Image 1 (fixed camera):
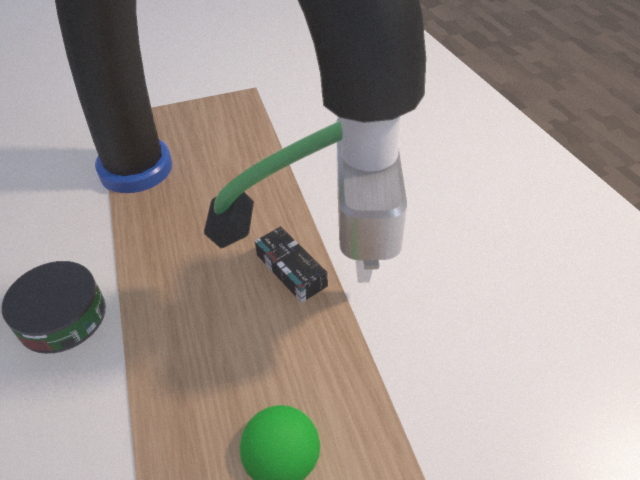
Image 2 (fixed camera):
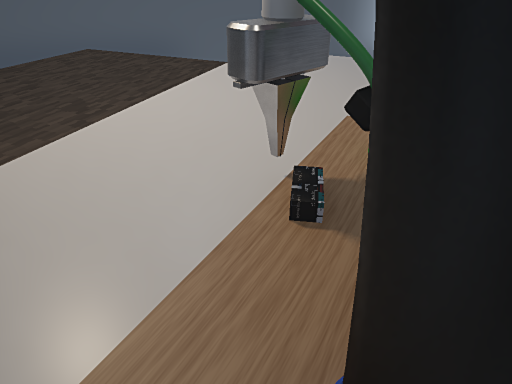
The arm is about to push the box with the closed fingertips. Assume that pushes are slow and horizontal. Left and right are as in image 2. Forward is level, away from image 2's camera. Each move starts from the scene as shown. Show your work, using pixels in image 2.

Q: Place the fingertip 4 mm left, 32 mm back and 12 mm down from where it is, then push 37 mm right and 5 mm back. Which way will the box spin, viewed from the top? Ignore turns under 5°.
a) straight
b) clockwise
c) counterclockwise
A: Center of mass: (306, 192)
Path: (274, 175) to (305, 177)
Looking along the push, its line passes 36 mm left of the center of mass.
Pushing on the left turns it clockwise.
Answer: b

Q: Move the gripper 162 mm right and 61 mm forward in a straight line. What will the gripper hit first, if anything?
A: Path of the gripper's tip: (276, 155) to (392, 138)
Height above the table: 22 mm to 22 mm
After 145 mm, a finger hits the dome at (379, 140).
Answer: The dome

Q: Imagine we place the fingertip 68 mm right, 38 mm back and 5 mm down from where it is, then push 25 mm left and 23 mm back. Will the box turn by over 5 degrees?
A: Center of mass: (306, 192)
Path: (336, 173) to (318, 182)
The line of the push goes through the center of mass.
The fingertip meets that side 50° from head-on, so it slides along it, and the force ends up right of the center of mass.
That turns it counterclockwise.
Answer: Yes.

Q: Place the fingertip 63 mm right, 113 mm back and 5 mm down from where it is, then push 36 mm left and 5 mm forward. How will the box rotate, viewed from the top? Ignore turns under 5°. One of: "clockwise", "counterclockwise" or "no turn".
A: Center of mass: (306, 192)
Path: (345, 207) to (309, 204)
Looking along the push, its line passes 35 mm left of the center of mass.
Pushing on the left turns it clockwise.
Answer: clockwise

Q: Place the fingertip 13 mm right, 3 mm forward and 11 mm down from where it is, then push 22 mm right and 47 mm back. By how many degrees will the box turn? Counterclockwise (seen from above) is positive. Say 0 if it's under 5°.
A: Center of mass: (306, 192)
Path: (286, 162) to (308, 180)
Looking along the push, its line passes 17 mm left of the center of mass.
Pushing on the left turns it clockwise.
Answer: -9

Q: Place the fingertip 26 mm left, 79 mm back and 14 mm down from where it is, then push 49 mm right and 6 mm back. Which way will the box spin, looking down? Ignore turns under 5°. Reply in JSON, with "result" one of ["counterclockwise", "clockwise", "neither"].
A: Center of mass: (306, 192)
Path: (255, 197) to (301, 200)
Looking along the push, its line passes 13 mm right of the center of mass.
Pushing on the right turns it counterclockwise.
Answer: {"result": "counterclockwise"}

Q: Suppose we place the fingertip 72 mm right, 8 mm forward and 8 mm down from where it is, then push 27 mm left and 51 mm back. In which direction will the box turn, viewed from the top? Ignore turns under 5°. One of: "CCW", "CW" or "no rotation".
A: Center of mass: (306, 192)
Path: (333, 158) to (318, 177)
The line of the push goes through the center of mass.
That leaves almost no lever to turn it.
Answer: no rotation

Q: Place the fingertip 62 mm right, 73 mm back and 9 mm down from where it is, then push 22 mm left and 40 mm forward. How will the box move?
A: Center of mass: (306, 192)
Path: (336, 191) to (311, 173)
Looking along the push, its line passes 28 mm right of the center of mass.
Pushing on the right turns it counterclockwise.
Answer: It slides, and turns counterclockwise by about 20° (seen from above).
